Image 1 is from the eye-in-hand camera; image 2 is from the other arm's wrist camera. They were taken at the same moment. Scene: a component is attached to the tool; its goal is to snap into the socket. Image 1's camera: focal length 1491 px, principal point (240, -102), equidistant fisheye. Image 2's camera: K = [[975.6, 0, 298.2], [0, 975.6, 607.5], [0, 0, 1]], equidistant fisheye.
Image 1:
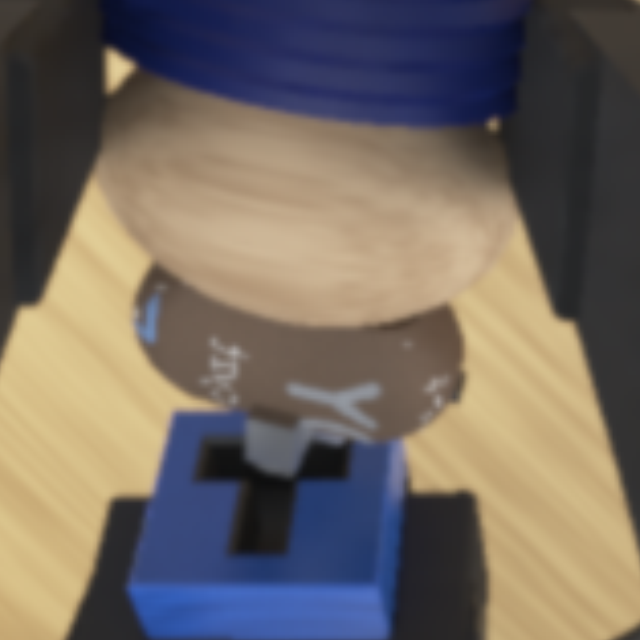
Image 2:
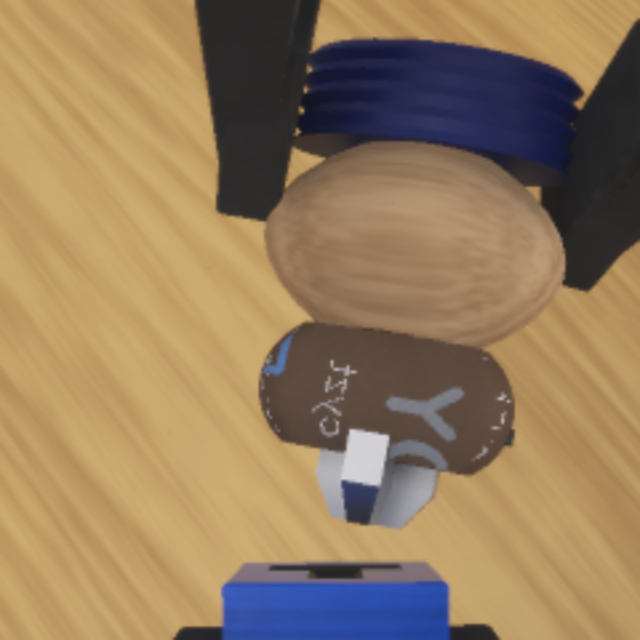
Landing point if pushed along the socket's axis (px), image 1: (302, 478)

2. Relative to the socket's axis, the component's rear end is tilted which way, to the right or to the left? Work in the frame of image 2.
Right

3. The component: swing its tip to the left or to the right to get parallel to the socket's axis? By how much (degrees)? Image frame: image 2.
11 degrees right
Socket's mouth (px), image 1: (267, 492)
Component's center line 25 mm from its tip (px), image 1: (298, 283)
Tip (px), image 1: (293, 443)
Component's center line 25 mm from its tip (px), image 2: (395, 345)

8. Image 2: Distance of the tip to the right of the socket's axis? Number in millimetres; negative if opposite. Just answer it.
3.9

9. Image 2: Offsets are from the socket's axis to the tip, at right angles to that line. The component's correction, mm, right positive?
-3.9 mm
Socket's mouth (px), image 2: (335, 571)
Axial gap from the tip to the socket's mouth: 6.4 mm
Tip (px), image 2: (363, 523)
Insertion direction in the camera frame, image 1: [0.19, 0.88, 0.44]
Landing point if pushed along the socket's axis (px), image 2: (363, 569)
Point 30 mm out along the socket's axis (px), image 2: (333, 350)

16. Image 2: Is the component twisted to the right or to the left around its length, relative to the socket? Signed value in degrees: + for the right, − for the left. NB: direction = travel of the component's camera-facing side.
-11
